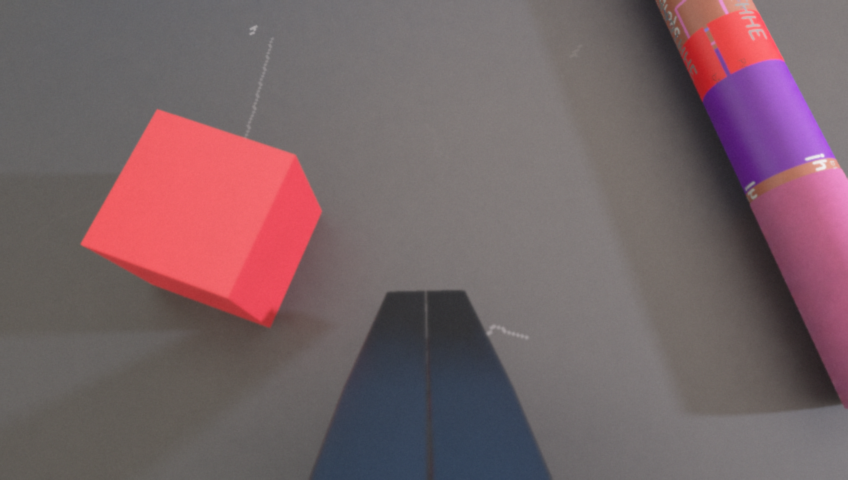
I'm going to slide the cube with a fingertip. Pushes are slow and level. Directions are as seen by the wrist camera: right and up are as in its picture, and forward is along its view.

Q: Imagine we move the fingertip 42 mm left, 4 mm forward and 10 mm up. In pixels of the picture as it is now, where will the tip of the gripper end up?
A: [192, 241]

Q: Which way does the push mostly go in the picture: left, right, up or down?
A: left

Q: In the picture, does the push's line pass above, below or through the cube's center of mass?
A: Below it

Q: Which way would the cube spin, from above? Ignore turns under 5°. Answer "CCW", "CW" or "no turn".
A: CW
